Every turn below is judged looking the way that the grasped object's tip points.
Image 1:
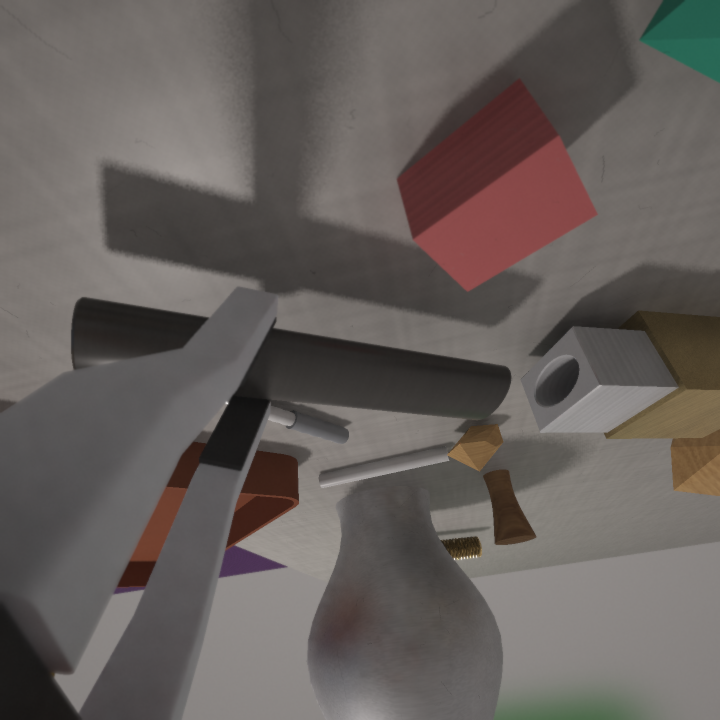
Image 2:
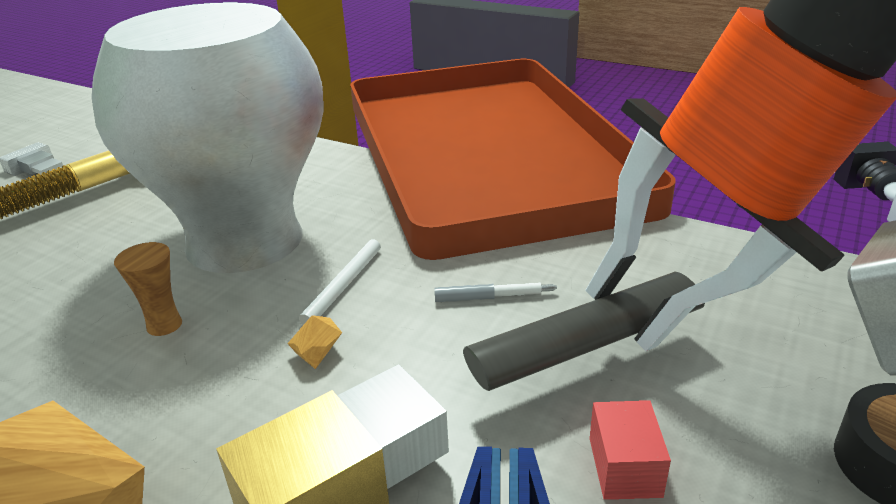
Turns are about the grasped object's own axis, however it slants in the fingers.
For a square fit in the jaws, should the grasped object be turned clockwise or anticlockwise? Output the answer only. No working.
Anticlockwise
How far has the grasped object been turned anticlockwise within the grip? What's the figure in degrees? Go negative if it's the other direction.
-11
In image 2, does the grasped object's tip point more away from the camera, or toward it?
Toward
